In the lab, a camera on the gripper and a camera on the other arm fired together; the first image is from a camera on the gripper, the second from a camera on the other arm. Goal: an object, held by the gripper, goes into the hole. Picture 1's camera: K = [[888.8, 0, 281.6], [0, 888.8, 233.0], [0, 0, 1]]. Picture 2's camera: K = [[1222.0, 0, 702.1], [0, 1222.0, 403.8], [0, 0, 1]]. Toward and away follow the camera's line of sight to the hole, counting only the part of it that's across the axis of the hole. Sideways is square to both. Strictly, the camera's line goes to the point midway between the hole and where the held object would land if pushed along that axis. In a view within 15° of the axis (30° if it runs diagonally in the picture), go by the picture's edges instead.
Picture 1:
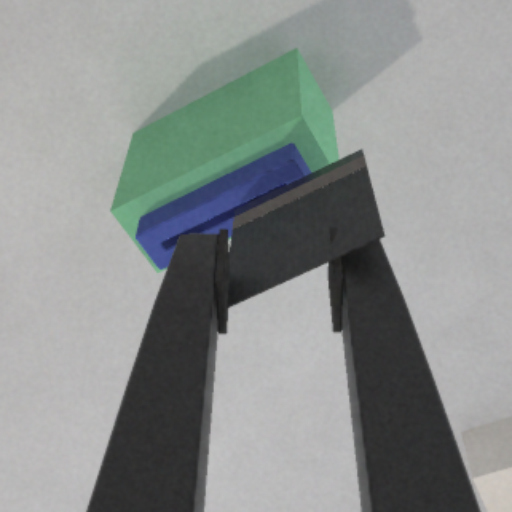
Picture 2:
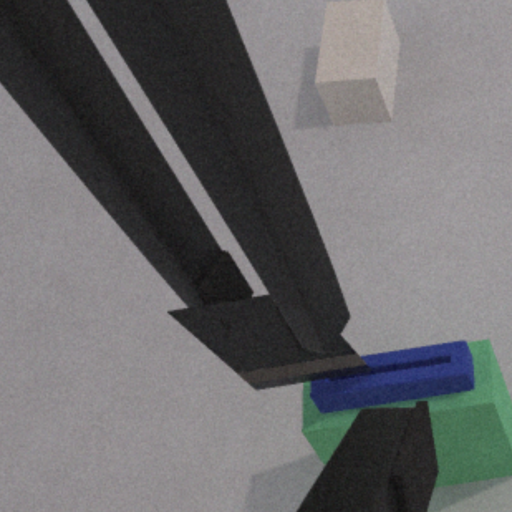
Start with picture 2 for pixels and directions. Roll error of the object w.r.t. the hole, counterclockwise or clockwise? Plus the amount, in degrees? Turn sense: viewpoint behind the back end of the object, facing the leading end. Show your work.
Across its leading end, its midline runs from (258,389) to (369,370)
Matched to the hole, that would run from (258,390) to (369,369)
So it's rolled about 1° clockwise
Final answer: clockwise, 1 deg
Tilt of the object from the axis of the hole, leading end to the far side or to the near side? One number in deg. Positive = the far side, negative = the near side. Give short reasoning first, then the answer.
Leading end at (313,380)
30 mm back along its center line: (257,324)
If it were straight, that would be at (266,304)
The difference has a component of 12.5 px to the near side
At about 3.73 px/mm, that's 12.5 / 3.73 = 3.4 mm
Its back end leans asin(3.4 / 30) = 7° that way, so its leading end points to the far side
Final answer: +7
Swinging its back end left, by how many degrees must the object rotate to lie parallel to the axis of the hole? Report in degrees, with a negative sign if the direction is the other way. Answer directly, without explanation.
-7
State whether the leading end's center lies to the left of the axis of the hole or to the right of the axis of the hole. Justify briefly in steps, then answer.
Leading end at (313,380), hole at (388,367)
Gap along the axis ≈ 1.0 mm
Pushed straight in, it lands at (315,382)
Its miss has a component of 71.1 px left
Scale that way ≈ 4.46 px/mm
Offset = 71.1 / 4.46 = 15.9 mm
Final answer: left
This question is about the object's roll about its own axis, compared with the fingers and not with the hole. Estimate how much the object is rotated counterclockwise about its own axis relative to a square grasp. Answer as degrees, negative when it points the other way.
+26
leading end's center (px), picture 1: (298,180)
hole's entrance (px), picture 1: (224,217)
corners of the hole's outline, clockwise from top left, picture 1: (160,243), (285,183), (290,190), (165,250)
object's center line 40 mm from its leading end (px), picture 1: (301,270)
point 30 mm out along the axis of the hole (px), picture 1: (216,310)
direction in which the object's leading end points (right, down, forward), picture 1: [0.00, -0.39, 0.92]
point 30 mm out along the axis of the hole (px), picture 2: (349,291)
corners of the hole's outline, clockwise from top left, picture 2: (326,374), (450,355), (450,361), (326,380)
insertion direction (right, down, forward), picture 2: [0.05, 0.51, 0.86]
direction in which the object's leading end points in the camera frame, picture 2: [0.09, 0.37, 0.93]
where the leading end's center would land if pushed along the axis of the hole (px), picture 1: (298,178)
